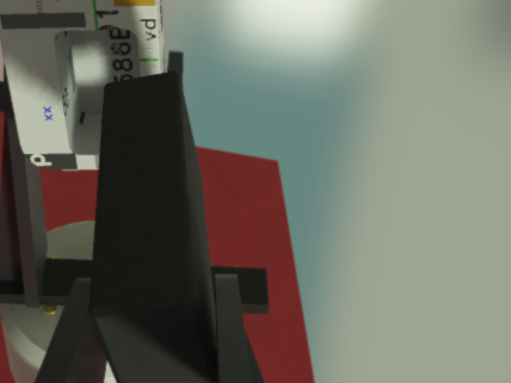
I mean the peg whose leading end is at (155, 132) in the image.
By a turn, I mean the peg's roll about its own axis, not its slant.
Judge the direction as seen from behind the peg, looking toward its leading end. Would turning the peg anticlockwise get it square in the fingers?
No
